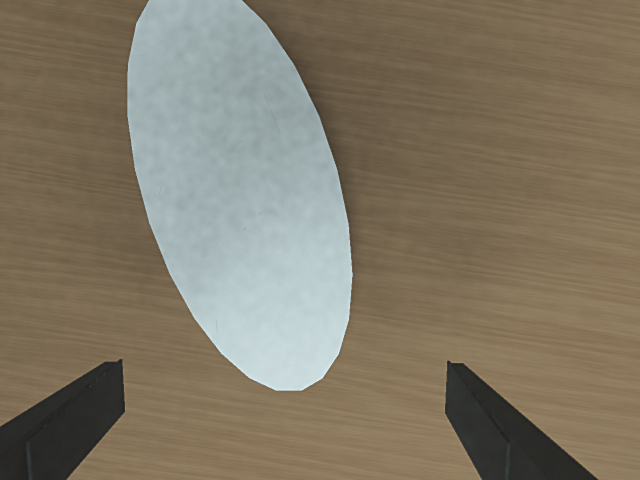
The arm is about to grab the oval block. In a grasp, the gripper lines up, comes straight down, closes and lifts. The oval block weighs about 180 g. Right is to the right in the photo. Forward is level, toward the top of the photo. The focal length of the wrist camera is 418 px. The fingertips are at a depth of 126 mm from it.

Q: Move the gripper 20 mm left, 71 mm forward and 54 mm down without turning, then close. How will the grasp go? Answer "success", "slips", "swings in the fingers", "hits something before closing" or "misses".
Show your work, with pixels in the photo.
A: Open fingertips: (127, 157) and (364, 158)
Their height above the table: 9 mm
Way in: clear.
The fingers overlap it by 12 mm from their tips.
Width at the pads: 77 mm
Once gripped, the pads press on it about 10° from head-on.
Weight: about 180 g
Center of mass: (247, 196), 16 mm horizontally from the middle of where it's gripped
The pads can hold that.
Answer: success

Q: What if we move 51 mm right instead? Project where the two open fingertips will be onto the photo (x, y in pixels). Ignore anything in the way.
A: (292, 385) and (613, 386)

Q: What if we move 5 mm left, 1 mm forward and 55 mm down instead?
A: (170, 322) and (395, 323)

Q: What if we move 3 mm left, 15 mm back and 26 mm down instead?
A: (151, 392) and (415, 393)

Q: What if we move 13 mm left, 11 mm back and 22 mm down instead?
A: (117, 385) and (388, 386)
